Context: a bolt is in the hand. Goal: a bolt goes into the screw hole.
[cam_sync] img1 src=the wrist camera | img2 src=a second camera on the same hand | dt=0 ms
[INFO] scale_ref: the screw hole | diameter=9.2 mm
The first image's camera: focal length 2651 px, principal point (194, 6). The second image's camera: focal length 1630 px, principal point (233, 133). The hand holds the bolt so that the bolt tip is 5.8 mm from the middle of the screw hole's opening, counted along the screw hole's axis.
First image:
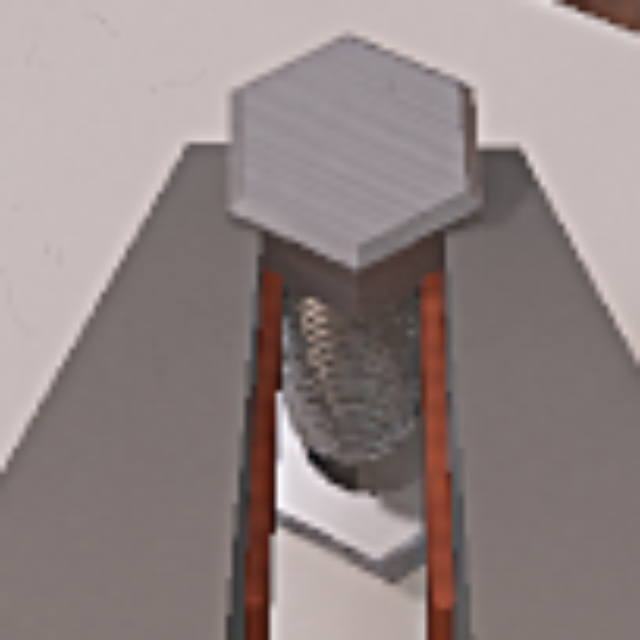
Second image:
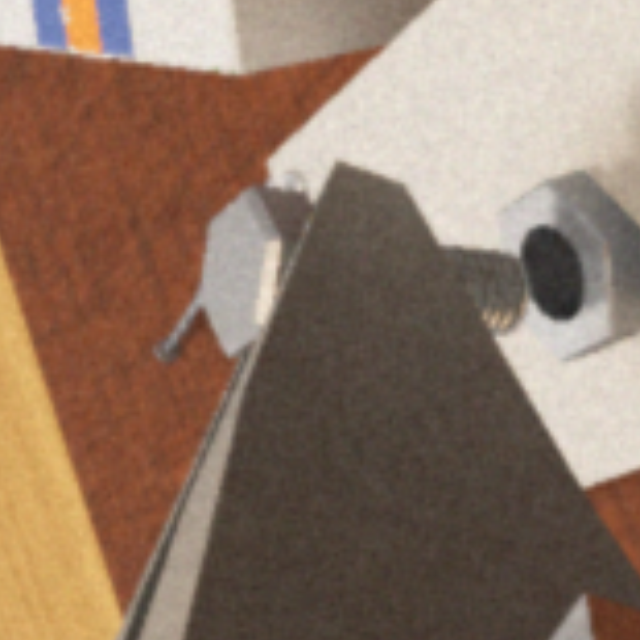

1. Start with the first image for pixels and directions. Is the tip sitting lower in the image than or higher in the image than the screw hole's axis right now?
lower
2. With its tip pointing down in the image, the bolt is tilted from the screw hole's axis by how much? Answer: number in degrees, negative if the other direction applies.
12
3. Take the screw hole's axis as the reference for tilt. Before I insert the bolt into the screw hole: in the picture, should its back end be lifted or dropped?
Dropped
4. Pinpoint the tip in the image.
(351, 404)
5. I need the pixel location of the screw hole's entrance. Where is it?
(373, 420)
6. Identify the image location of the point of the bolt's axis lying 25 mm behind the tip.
(353, 169)
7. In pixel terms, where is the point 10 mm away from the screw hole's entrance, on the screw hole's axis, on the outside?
(335, 373)
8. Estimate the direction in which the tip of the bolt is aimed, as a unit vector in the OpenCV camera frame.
[0.04, 0.60, 0.80]
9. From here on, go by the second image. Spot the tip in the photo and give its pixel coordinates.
(505, 294)
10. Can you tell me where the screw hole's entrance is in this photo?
(551, 273)
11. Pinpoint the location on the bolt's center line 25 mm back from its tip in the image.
(262, 272)
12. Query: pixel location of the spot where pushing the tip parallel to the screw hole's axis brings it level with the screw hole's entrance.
(555, 278)
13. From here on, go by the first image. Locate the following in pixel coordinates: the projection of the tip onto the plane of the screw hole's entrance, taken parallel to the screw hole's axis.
(372, 431)
